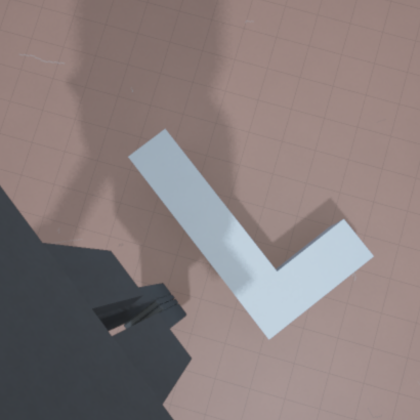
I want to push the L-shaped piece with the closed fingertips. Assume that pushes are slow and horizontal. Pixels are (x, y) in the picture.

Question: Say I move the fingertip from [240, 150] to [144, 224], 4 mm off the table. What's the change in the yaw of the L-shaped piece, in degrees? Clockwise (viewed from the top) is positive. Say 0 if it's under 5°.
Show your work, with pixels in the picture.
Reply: In the picture, it goes mostly left.
The center of mass is at [245, 242].
The push's line passes above the center of mass.
Pushing left, above the center of mass, turns it counterclockwise.
Answer: -39
